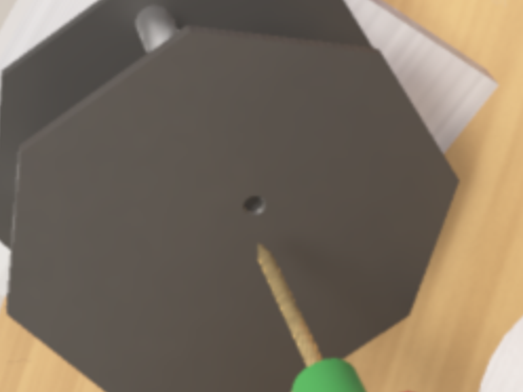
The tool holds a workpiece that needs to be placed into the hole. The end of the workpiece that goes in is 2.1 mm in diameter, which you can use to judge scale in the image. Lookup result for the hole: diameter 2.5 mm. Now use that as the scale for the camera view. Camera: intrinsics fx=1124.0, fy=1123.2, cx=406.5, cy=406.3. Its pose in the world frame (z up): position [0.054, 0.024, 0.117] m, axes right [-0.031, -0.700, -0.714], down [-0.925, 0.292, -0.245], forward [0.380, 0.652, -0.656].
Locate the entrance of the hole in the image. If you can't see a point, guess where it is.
(254, 205)
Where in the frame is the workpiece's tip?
(259, 244)
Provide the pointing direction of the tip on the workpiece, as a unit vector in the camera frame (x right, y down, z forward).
[-0.36, -0.68, 0.64]
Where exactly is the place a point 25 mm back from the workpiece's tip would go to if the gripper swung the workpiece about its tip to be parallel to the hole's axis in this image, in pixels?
(313, 365)
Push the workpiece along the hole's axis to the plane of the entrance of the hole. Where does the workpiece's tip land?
(247, 218)
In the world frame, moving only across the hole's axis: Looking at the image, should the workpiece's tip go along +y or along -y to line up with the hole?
-y
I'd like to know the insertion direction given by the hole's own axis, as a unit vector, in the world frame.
[0.89, 0.46, 0.00]
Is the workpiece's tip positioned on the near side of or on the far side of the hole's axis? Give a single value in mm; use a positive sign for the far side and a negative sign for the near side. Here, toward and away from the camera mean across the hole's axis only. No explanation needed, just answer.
2
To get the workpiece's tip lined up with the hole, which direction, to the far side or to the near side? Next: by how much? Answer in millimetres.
near side, 2 mm
